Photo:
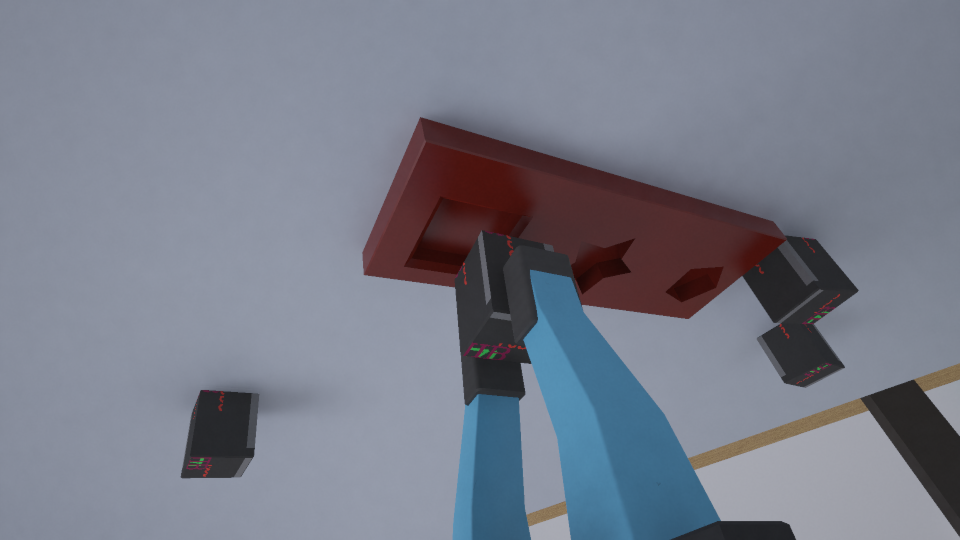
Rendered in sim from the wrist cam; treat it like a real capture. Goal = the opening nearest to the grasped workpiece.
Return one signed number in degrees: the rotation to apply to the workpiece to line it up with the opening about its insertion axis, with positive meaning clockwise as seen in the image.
3.8
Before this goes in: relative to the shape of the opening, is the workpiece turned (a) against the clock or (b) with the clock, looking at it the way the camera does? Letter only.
a
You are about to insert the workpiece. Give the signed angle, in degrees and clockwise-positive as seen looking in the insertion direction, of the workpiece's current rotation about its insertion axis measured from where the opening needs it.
-3.8°
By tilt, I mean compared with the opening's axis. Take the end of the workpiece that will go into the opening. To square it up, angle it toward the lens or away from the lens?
Toward the lens
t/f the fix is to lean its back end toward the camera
false
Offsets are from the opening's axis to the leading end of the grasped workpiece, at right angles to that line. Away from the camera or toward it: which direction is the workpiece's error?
Away from the camera.
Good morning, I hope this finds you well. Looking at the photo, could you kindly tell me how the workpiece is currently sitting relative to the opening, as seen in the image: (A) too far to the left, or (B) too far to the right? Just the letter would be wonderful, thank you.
B
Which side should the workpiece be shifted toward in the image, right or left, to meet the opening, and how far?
Left, 8.4 mm
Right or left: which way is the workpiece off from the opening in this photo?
It's off to the right.
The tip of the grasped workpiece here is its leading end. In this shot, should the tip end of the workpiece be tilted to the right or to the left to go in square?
It should be tilted to the left.
